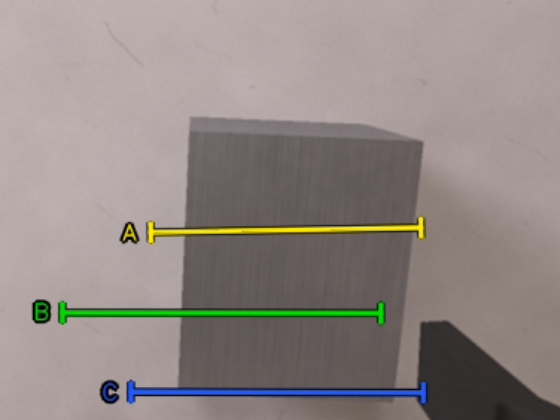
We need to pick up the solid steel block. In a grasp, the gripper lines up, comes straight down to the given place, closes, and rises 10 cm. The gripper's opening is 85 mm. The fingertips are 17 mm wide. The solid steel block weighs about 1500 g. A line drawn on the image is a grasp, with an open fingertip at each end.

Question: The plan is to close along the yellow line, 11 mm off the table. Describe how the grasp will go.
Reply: It's held firmly, and lifts cleanly.
